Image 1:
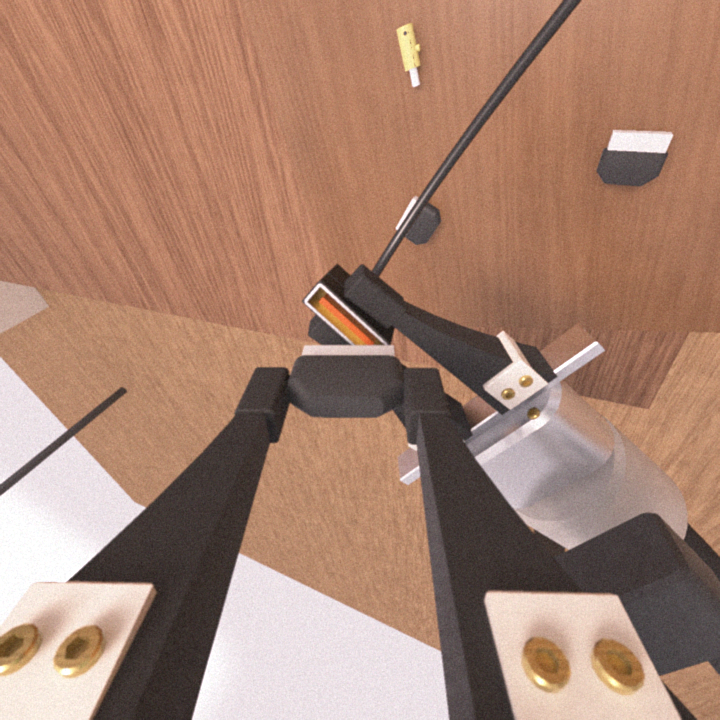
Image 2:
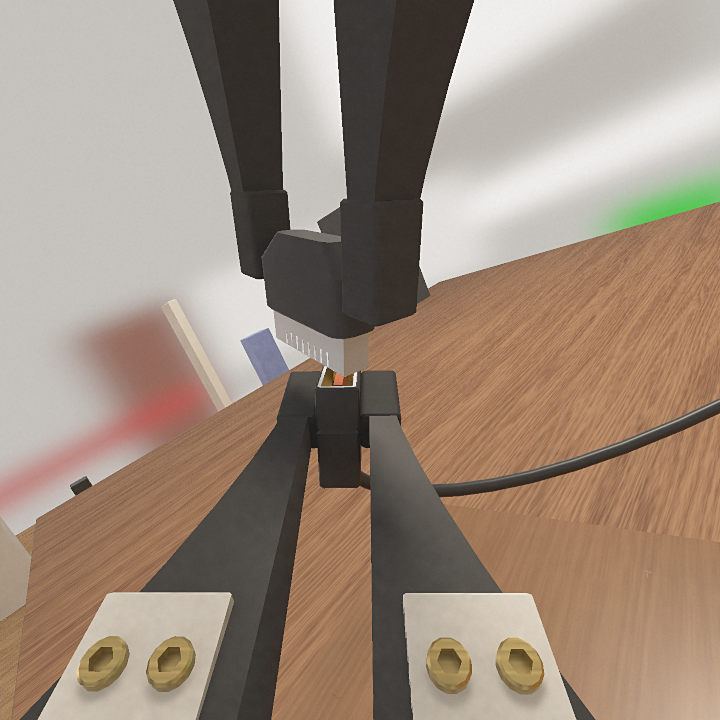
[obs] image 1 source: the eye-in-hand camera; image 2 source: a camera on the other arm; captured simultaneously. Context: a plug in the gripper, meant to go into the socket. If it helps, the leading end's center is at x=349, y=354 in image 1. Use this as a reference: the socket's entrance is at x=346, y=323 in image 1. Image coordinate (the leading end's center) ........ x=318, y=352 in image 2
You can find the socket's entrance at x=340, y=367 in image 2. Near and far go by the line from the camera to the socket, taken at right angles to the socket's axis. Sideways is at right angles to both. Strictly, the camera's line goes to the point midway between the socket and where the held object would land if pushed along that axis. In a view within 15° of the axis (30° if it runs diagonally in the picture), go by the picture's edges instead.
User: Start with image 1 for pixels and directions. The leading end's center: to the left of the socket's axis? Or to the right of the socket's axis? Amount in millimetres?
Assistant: 5.3 mm right
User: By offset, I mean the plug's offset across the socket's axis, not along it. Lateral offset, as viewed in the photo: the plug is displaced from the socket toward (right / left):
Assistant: Right
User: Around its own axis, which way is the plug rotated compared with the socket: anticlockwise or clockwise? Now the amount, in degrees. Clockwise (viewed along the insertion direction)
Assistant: 42 degrees anticlockwise
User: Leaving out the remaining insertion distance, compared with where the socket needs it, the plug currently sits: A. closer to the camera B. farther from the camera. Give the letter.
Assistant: B
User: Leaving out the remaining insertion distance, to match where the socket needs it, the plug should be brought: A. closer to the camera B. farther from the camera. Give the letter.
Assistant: A
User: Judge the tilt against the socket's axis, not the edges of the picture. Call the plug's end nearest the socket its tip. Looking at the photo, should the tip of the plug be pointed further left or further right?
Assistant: It should be pointed further right.
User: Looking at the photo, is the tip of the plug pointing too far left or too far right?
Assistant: It's pointing too far left.
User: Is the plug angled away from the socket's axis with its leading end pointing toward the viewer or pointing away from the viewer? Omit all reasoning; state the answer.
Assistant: Toward
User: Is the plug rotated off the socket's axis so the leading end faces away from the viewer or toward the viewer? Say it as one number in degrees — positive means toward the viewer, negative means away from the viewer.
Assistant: 2
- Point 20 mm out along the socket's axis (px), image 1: x=332, y=348
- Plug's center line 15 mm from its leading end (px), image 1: x=346, y=381
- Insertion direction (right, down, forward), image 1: [0.17, -0.43, 0.89]
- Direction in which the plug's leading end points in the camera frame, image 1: [0.03, -0.53, 0.85]
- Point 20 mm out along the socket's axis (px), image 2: x=338, y=290
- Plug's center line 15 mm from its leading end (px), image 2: x=315, y=291
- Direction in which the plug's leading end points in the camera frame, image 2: [0.00, 0.90, 0.44]
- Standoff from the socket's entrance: 6.1 mm
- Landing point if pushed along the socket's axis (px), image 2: x=319, y=375
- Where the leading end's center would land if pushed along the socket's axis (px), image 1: x=352, y=346
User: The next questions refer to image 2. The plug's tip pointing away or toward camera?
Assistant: away
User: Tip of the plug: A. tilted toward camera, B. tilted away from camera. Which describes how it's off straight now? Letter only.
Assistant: B
